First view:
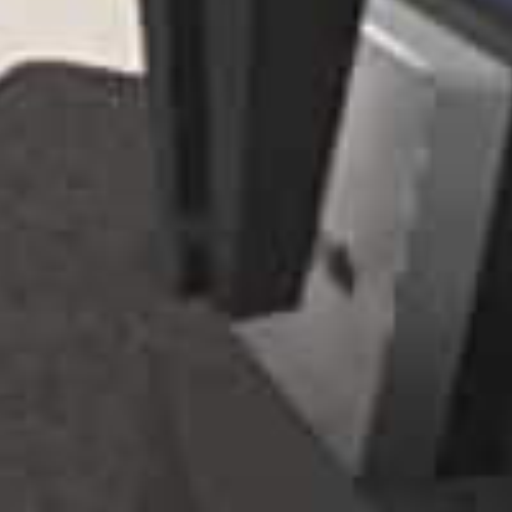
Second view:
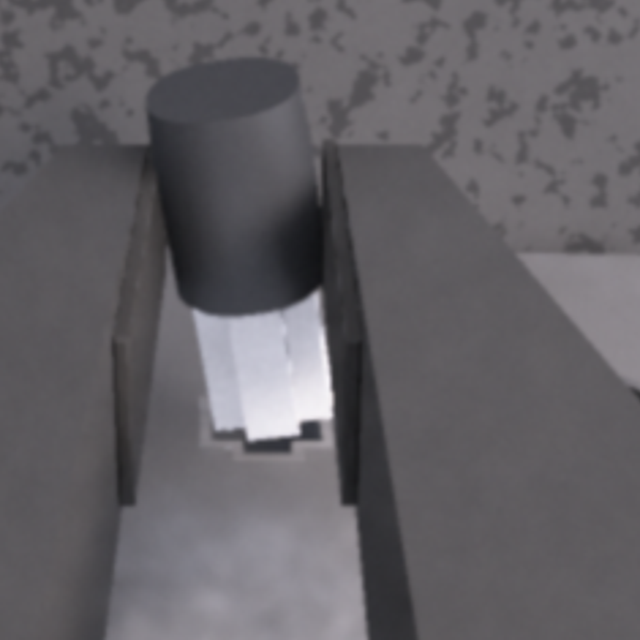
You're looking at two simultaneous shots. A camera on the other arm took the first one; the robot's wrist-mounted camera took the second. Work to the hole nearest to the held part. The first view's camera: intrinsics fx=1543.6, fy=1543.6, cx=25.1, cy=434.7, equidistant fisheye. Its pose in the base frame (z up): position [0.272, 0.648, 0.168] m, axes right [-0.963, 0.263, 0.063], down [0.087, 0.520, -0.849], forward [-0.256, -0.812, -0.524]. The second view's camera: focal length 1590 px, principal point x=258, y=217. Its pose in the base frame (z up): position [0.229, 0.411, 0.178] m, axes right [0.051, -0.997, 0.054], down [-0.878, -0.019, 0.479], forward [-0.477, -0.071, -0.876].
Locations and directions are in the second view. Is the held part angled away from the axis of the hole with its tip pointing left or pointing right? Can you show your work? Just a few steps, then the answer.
Tip at x=273, y=405
30 mm back along its center line: x=230, y=139
If it were straight, that would be at x=291, y=137
The difference has a component of 60.9 px left
At about 10.89 px/mm, that's 60.9 / 10.89 = 5.6 mm
Its back end leans asin(5.6 / 30) = 11° that way, so its tip points right
Answer: Right
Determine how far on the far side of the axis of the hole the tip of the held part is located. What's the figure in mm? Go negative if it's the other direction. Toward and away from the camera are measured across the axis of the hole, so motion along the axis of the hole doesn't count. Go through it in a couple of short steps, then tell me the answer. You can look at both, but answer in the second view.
The second view: tip at x=273, y=405, hole at x=265, y=422
The first view: tip at x=313, y=238, hole at x=341, y=271
Let g be the gap along the axis, d the offset away from the second view's camera, and s the offset to the right in the second view
s ≈ 0.7 mm
In the second view it looks 1.7 mm out along the axis: 0.81 g + 0.58 d = 1.7
In the first view it looks -6.8 mm across the axis (down is positive): 0.84 d - 0.54 s = -6.8
Solving: g = 7.6 mm, d = -7.6 mm
Answer: -7.6
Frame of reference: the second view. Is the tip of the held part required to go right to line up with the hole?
No
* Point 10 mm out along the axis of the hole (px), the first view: x=297, y=273
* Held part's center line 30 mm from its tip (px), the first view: x=185, y=258
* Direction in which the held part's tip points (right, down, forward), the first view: [0.90, -0.19, 0.40]
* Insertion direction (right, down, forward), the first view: [0.96, -0.09, 0.26]
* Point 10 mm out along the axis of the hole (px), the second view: x=270, y=343
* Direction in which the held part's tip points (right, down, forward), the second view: [0.14, 0.87, 0.47]
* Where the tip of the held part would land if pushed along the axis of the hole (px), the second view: x=269, y=466
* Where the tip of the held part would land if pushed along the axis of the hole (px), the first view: x=347, y=236
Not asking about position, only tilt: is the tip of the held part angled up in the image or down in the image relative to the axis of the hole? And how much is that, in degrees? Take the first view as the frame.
Up, 5°
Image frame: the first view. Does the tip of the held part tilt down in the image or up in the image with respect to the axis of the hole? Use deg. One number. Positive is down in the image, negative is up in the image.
-5
